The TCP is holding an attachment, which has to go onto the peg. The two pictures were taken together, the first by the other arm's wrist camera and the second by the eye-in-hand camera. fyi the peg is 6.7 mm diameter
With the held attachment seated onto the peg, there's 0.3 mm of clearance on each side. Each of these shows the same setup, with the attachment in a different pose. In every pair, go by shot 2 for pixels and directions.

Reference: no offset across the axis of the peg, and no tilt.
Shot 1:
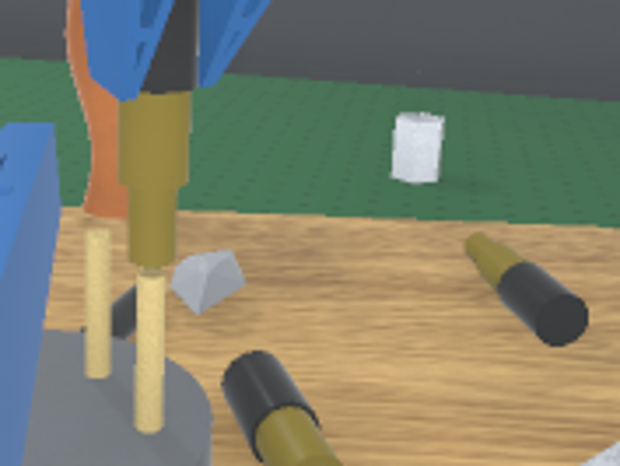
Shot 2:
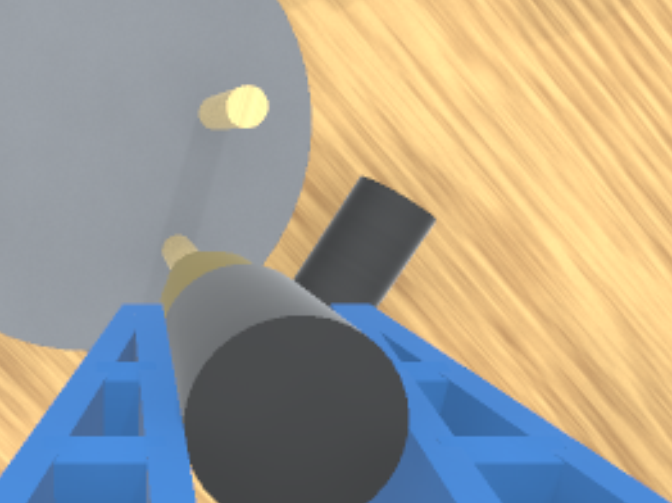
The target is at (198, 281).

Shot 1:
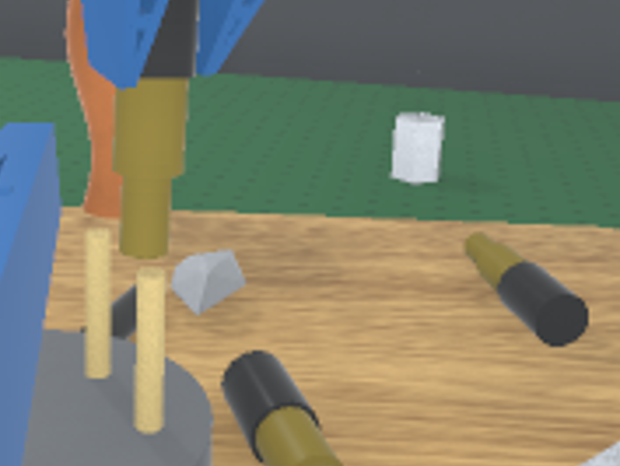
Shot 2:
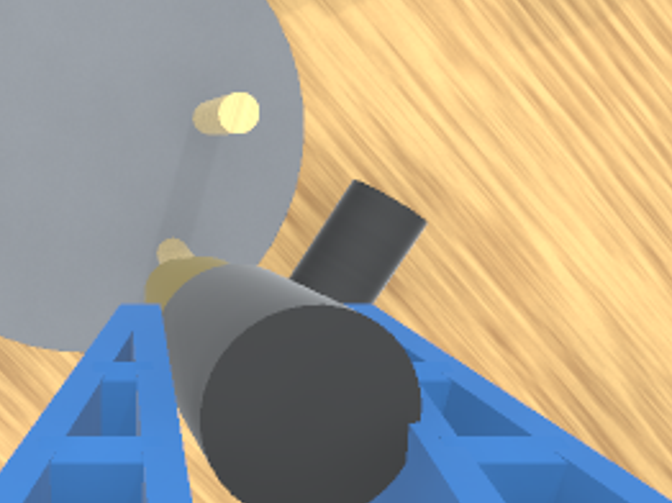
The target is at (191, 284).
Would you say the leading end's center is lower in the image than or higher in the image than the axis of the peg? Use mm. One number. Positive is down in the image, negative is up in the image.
0.3

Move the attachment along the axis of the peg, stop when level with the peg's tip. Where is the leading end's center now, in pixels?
(175, 286)

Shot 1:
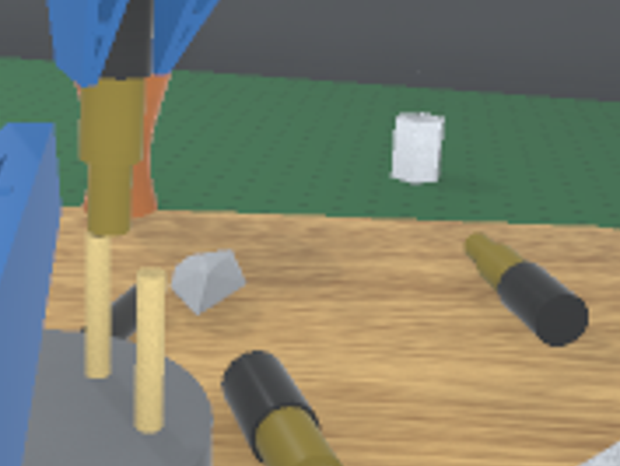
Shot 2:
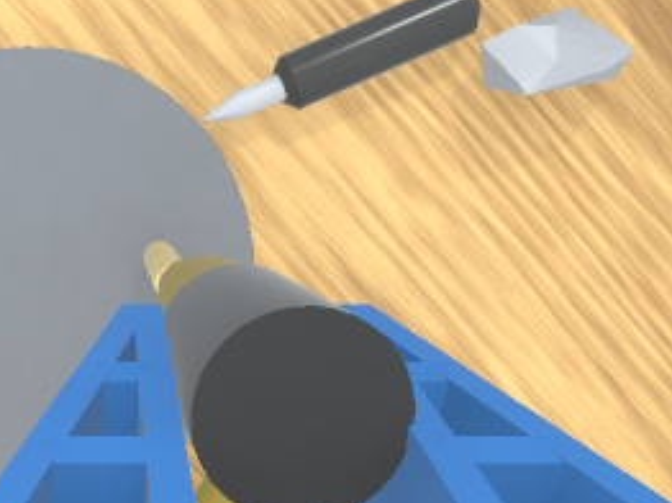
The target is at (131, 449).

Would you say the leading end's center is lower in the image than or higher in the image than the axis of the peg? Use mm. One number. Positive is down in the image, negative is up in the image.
-27.1

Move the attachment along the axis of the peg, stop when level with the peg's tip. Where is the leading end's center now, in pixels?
(190, 291)

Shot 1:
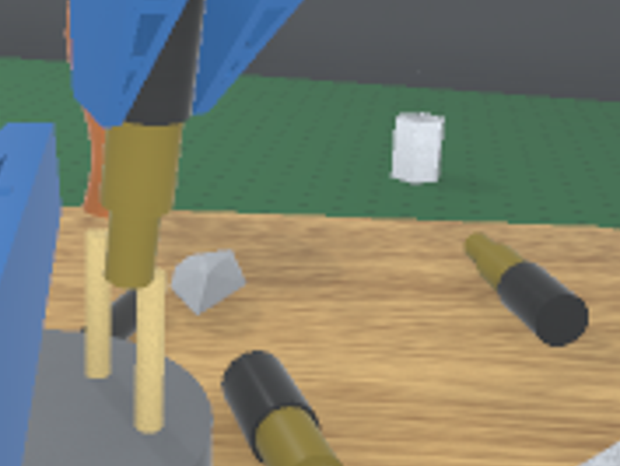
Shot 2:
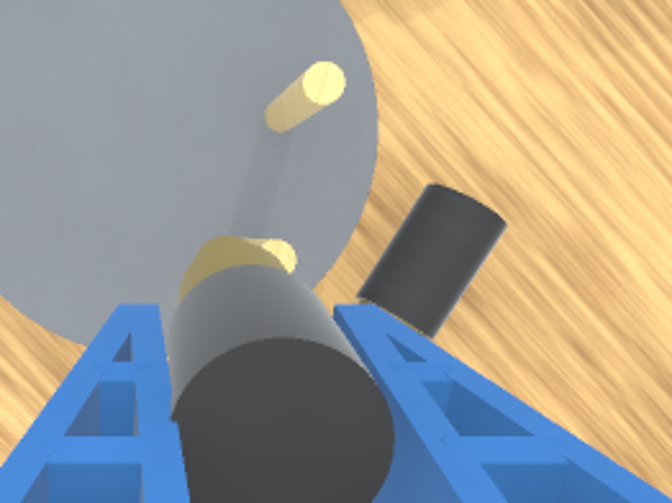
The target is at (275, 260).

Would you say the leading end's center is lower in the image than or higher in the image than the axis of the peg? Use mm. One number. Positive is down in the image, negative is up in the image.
1.5

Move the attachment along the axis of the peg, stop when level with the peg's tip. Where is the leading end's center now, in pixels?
(225, 268)
